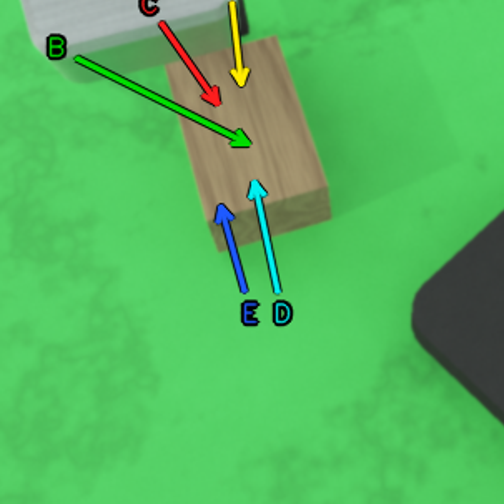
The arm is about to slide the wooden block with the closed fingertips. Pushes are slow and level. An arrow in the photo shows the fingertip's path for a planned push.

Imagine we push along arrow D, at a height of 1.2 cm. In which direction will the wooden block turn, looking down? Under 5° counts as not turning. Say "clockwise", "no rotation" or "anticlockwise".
no rotation
